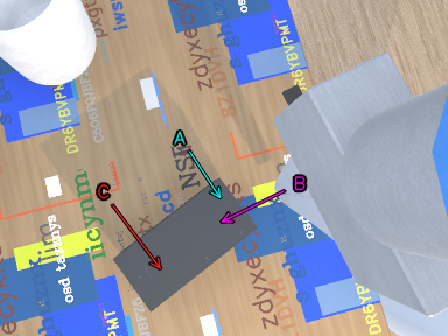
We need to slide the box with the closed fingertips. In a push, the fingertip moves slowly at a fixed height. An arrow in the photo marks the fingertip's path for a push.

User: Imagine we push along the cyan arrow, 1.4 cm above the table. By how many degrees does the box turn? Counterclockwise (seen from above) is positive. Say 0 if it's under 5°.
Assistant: -23

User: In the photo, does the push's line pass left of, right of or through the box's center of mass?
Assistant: Right of it

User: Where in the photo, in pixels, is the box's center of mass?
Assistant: (185, 240)

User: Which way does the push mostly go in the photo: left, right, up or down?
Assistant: down

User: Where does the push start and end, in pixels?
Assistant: From (189, 151) to (219, 197)
